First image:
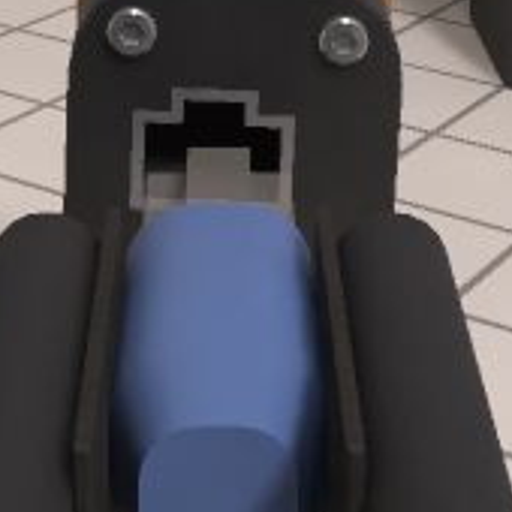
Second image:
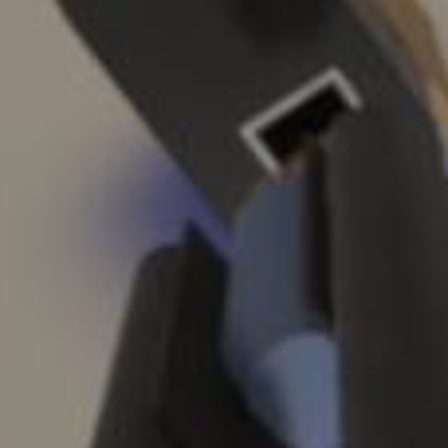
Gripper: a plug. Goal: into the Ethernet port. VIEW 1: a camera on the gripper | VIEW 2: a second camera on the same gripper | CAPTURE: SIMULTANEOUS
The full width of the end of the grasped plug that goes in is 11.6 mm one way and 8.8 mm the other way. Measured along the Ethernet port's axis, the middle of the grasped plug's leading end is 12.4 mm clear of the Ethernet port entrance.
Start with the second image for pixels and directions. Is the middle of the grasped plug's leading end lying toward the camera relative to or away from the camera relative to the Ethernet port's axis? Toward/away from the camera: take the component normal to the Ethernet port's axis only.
away

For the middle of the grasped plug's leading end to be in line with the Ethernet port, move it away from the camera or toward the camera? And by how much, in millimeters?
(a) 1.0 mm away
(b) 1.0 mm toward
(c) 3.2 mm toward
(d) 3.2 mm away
b

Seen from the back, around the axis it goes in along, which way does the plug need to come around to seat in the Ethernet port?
Clockwise

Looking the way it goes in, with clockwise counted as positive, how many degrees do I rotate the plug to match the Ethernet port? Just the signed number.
+3

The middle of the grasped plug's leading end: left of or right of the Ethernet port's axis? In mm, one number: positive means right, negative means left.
0.0

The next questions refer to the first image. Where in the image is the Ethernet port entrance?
[212, 162]

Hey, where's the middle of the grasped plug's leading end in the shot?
[218, 210]

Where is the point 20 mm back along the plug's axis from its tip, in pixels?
[218, 324]

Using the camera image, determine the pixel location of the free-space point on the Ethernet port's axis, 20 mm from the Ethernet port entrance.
[211, 260]

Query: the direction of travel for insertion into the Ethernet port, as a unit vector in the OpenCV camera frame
[0.00, -0.21, 0.98]

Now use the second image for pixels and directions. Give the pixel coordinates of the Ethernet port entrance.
[308, 128]

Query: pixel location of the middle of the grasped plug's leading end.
[309, 177]

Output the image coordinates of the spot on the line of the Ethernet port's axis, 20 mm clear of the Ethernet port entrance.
[309, 198]

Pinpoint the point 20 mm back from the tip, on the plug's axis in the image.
[310, 260]

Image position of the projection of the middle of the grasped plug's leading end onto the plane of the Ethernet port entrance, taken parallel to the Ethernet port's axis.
[308, 135]

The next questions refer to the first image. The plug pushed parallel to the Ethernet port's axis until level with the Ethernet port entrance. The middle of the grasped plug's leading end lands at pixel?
[218, 153]
